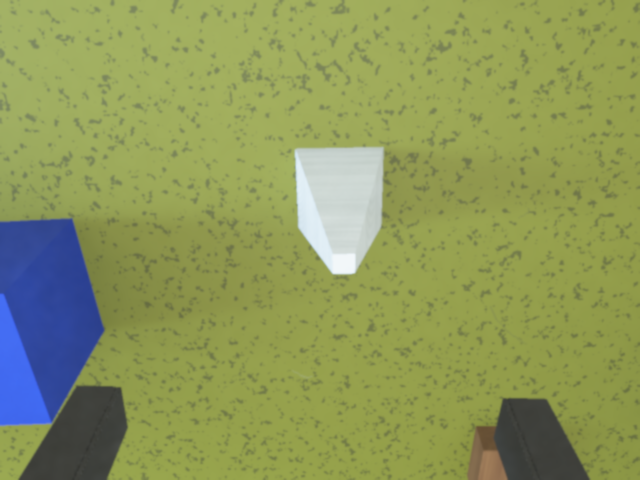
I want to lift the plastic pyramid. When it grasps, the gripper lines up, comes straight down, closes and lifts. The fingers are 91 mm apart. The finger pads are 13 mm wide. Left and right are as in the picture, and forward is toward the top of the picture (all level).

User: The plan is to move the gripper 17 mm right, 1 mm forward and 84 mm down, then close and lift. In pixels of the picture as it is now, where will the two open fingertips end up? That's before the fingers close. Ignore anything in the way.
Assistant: (239, 242) and (483, 249)

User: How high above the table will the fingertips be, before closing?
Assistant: 43 mm

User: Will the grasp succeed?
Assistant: Yes.

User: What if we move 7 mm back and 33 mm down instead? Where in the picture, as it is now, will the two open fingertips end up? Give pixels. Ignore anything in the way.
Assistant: (162, 346) and (465, 355)

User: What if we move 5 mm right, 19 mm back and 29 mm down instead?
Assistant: (182, 386) and (481, 394)

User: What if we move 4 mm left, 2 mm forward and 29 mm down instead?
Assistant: (140, 330) and (457, 339)

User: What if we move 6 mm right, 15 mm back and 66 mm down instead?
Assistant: (206, 305) and (460, 312)
